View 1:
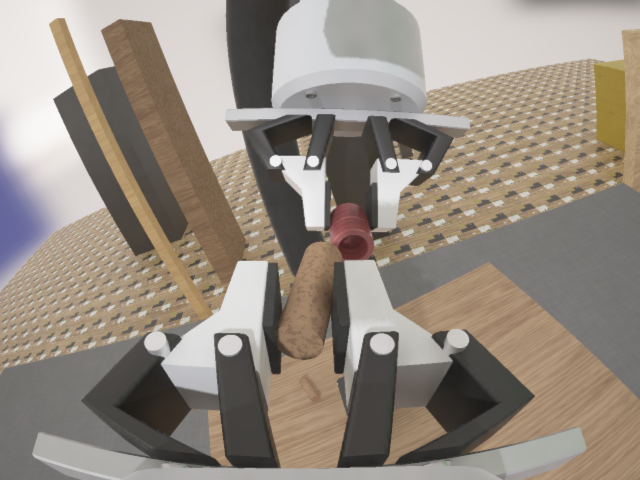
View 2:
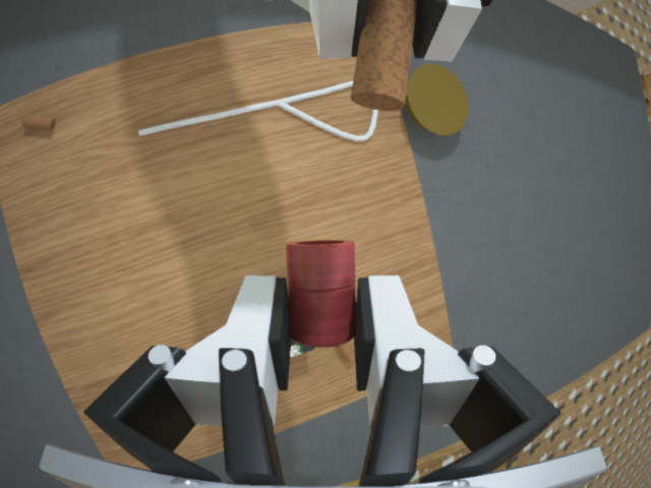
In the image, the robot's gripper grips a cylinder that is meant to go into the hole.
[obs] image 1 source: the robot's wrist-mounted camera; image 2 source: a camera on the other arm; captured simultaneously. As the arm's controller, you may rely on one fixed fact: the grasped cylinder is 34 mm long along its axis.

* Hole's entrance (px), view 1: (353, 248)
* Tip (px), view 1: (323, 258)
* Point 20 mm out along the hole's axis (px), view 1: (358, 279)
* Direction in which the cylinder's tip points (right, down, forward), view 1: [0.17, -0.51, 0.84]
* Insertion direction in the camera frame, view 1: [-0.02, -0.51, 0.86]
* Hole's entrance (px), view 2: (320, 242)
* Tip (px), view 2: (377, 102)
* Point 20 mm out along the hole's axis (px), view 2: (317, 160)
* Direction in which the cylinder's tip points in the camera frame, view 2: [-0.16, 0.98, 0.08]
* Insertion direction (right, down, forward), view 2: [0.03, 1.00, 0.09]
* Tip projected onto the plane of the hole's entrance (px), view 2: (382, 247)
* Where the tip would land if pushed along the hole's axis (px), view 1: (320, 212)
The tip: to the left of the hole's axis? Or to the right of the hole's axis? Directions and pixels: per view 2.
Right
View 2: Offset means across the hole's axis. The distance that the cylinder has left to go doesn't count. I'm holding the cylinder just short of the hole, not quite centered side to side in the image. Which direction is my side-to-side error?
Rightward.
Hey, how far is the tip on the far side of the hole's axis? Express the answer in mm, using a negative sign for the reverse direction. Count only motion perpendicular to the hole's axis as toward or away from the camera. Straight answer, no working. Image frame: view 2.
-15
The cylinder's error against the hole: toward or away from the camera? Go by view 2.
Toward
